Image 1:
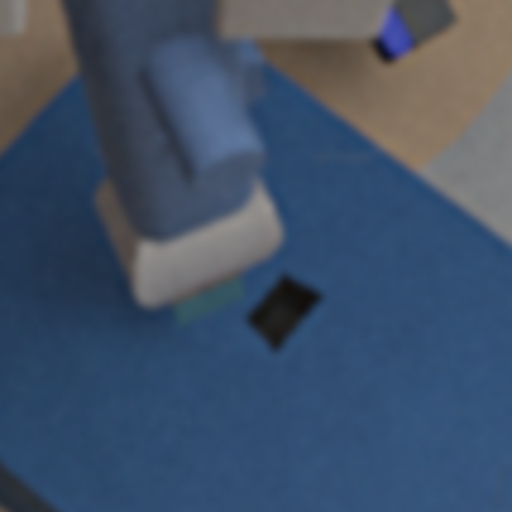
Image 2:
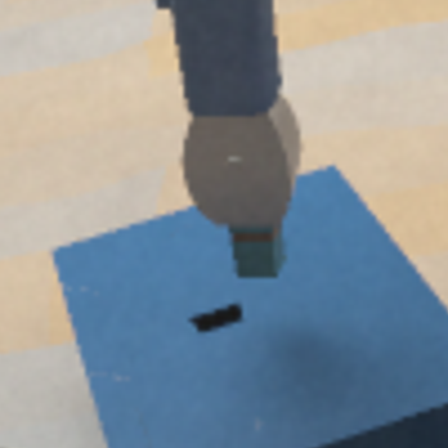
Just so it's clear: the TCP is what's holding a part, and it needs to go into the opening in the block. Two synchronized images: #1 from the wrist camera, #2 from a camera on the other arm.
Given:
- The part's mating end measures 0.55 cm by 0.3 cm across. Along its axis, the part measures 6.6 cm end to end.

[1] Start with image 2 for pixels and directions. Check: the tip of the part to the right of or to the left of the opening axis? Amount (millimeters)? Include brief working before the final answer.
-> Lower end at (259, 269), opening at (218, 318)
Gap along the axis ≈ 7.3 mm
Pushed straight in, it lands at (270, 322)
Its miss has a component of 50.2 px to the right
Scale that way ≈ 8.76 px/mm
Offset = 50.2 / 8.76 = 5.7 mm
Final answer: right, 5.7 mm
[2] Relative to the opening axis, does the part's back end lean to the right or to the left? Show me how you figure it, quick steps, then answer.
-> Lower end at (259, 269)
30 mm back along its center line: (224, 21)
If it were straight, that would be at (208, 15)
The difference has a component of 13.7 px to the right
At about 10.35 px/mm, that's 13.7 / 10.35 = 1.3 mm
Its back end leans asin(1.3 / 30) = 2° that way, so its lower end points to the left
Final answer: right
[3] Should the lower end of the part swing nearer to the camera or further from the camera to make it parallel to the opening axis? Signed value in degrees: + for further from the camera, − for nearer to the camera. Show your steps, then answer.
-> Lower end at (259, 269)
30 mm back along its center line: (224, 21)
If it were straight, that would be at (208, 15)
The difference has a component of 8.2 px nearer to the camera
At about 3.58 px/mm, that's 8.2 / 3.58 = 2.3 mm
Its back end leans asin(2.3 / 30) = 4° that way, so its lower end points further from the camera
Final answer: -4
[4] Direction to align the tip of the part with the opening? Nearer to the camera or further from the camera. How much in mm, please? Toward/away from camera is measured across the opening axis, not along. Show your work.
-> Image 2: lower end at (259, 269), opening at (218, 318)
Image 1: lower end at (204, 295), opening at (282, 310)
Let g be the gap along the axis, d the offset away from image 2's camera, and s the offset to the right in image 2
s ≈ 5.7 mm
In image 2 it looks 4.2 mm out along the axis: 0.83 g + 0.56 d - 0.01 s = 4.2
In image 1 it looks 0.2 mm out along the axis: 0.34 g - 0.6 d - 0.72 s = 0.2
Solving: g = 7.2 mm, d = -3.1 mm
Final answer: further, 3.1 mm
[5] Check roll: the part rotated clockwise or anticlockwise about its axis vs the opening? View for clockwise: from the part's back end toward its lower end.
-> clockwise
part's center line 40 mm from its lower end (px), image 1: (154, 43)
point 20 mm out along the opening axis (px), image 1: (295, 214)
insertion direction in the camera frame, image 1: [0.00, 0.41, 0.91]
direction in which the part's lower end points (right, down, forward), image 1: [0.08, 0.44, 0.90]
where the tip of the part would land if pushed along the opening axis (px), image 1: (203, 327)
